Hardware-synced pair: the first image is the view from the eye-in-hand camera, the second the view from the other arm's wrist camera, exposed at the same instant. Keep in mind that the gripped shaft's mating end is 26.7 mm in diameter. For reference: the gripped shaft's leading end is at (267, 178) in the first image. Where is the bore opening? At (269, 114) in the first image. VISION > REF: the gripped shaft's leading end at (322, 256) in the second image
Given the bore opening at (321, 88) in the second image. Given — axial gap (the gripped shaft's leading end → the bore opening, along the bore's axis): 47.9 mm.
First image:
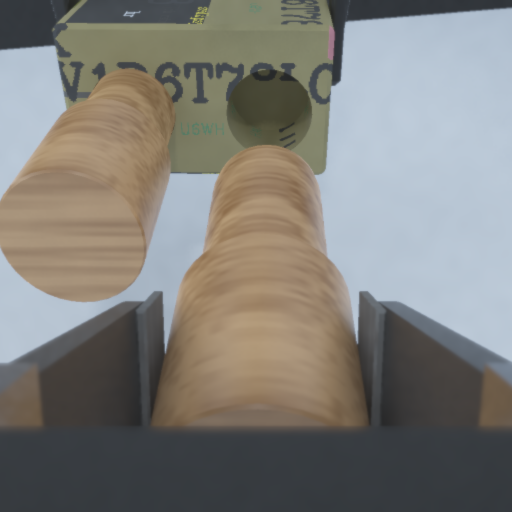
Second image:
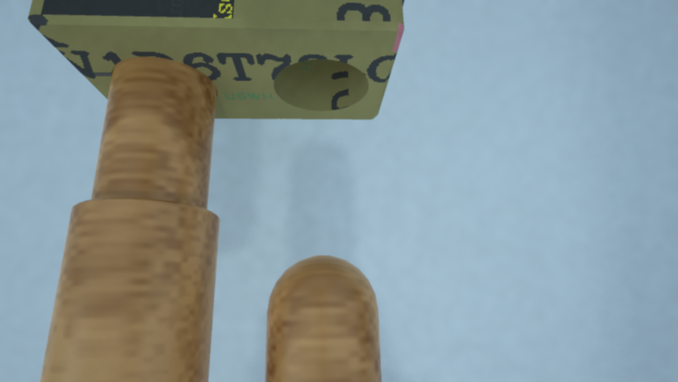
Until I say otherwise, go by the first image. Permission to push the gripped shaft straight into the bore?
Yes. It's lined up and straight, so slide it straight in.

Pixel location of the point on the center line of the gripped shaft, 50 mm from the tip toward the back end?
(264, 282)

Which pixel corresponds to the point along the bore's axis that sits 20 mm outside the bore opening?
(268, 138)

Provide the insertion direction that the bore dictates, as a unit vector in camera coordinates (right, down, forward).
[0.02, -0.63, 0.78]

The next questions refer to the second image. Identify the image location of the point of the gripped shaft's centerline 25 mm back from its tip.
(323, 364)

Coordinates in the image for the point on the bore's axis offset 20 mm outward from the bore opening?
(321, 153)

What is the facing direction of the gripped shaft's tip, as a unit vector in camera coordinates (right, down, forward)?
[-0.02, -0.96, 0.29]

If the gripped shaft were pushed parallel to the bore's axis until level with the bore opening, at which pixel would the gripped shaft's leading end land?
(321, 88)

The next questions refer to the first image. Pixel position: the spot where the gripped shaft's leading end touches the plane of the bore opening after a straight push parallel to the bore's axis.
(269, 114)
